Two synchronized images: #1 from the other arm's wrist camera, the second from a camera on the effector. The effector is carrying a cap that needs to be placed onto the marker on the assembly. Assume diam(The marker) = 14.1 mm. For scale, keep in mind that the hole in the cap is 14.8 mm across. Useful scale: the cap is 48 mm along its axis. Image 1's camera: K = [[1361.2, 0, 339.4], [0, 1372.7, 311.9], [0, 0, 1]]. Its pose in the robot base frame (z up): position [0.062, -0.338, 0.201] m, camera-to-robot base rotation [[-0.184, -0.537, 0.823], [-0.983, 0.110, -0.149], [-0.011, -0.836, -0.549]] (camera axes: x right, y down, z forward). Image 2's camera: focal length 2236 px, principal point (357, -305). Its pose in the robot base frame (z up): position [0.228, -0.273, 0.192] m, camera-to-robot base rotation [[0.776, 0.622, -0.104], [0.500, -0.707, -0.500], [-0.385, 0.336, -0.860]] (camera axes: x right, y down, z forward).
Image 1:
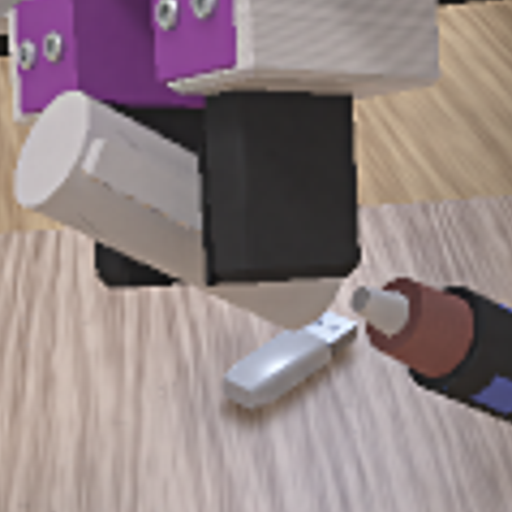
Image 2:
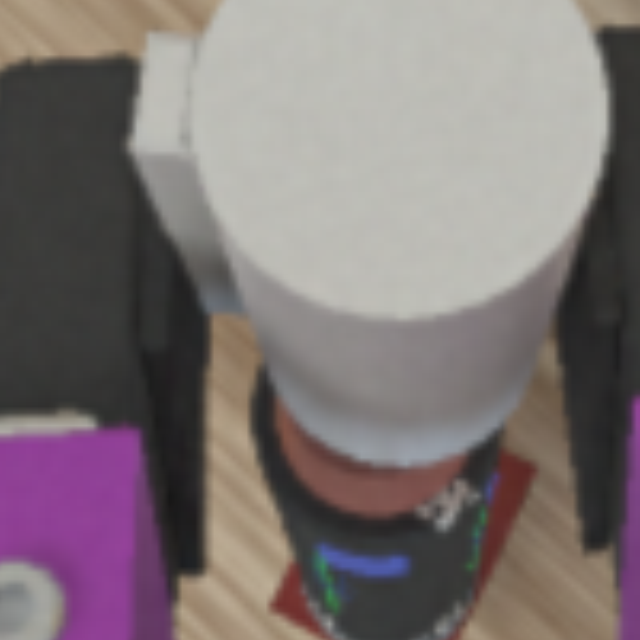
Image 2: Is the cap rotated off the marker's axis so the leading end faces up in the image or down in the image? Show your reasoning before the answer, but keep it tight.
Leading end at (400, 317)
30 mm back along its center line: (399, 204)
If it were straight, that would be at (396, 178)
The difference has a component of 26.1 px down in the image
At about 20.69 px/mm, that's 26.1 / 20.69 = 1.3 mm
Its rear end leans asin(1.3 / 30) = 2° that way, so its leading end points up in the image
So: up

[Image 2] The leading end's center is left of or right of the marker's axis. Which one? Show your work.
Leading end at (400, 317), marker at (372, 353)
Gap along the axis ≈ 9.5 mm
Pushed straight on, it lands at (401, 350)
Its miss has a component of 29.1 px right
Scale that way ≈ 15.77 px/mm
Offset = 29.1 / 15.77 = 1.8 mm
So: right

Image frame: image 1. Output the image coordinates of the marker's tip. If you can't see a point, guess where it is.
(359, 299)

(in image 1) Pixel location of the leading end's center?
(308, 280)

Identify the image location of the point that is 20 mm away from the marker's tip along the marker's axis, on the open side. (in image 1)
(265, 256)

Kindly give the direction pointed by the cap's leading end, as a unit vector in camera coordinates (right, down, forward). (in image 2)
[0.02, 0.43, 0.90]

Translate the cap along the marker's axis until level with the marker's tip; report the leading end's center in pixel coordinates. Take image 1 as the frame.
(351, 299)
